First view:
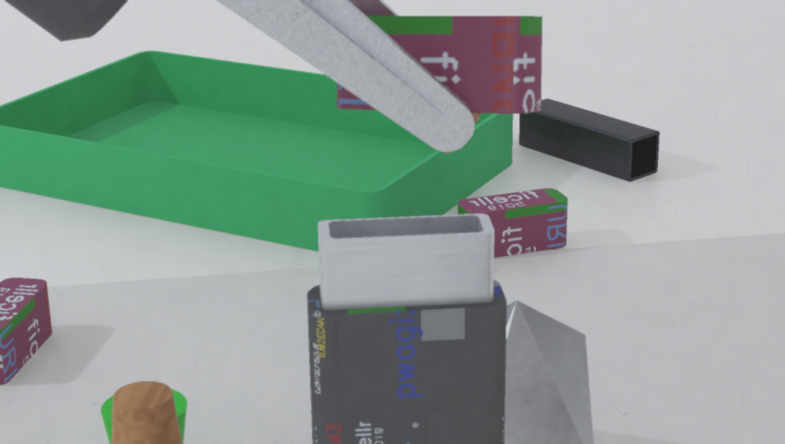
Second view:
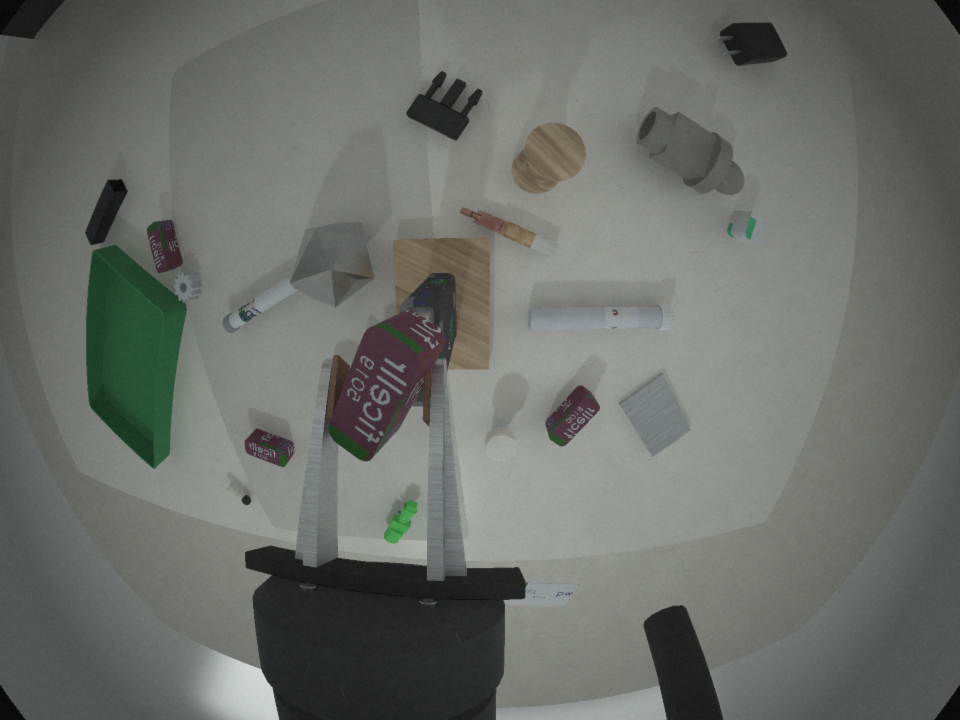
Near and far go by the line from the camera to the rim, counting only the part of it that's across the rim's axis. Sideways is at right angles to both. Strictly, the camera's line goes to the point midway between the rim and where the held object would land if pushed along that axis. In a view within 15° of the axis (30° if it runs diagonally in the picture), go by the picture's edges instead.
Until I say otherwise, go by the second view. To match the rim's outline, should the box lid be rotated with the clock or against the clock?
against
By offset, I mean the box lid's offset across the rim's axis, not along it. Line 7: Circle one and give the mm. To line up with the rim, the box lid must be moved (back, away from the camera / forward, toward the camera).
Back, away from the camera, 6.3 mm
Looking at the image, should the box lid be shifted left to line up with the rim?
No
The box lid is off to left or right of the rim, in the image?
Left
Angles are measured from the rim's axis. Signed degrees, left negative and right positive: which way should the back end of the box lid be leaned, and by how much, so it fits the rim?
+13°
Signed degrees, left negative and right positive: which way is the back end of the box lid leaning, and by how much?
-13°
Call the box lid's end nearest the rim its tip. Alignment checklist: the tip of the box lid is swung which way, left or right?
right
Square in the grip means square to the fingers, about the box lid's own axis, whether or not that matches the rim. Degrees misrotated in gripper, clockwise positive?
+30°
